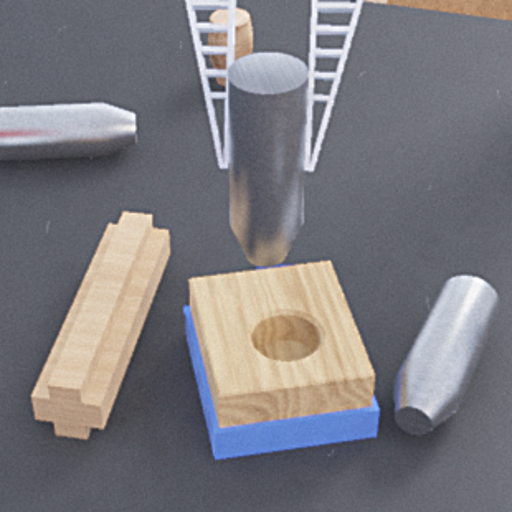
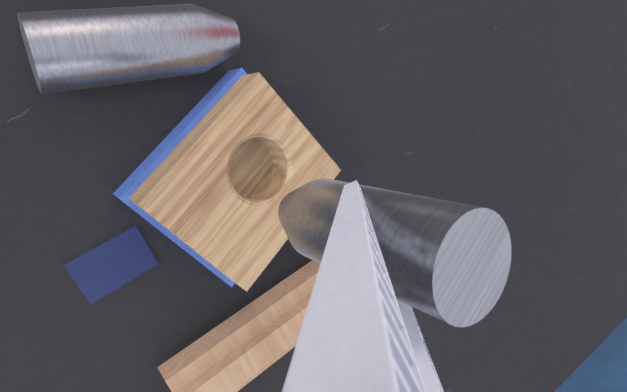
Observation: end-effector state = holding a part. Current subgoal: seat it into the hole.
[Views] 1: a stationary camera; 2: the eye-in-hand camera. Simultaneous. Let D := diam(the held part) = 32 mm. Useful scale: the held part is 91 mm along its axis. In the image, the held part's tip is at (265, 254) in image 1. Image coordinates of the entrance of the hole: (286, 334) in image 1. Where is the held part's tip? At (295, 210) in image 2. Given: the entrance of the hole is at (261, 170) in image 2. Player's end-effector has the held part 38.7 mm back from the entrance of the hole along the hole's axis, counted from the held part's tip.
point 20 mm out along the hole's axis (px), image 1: (287, 301)
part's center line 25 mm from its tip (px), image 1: (266, 209)
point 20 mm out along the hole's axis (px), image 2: (280, 173)
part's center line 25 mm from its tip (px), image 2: (329, 221)
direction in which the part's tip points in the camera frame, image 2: [-0.55, -0.14, 0.82]
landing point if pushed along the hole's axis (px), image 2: (255, 197)
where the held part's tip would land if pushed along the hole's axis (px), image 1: (265, 319)
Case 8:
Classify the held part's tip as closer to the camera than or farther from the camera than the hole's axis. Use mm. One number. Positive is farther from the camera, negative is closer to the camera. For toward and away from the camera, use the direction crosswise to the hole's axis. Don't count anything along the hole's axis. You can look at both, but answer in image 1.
10
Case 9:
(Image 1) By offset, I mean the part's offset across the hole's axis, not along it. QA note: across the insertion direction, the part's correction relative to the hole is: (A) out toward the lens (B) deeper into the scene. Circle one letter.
A
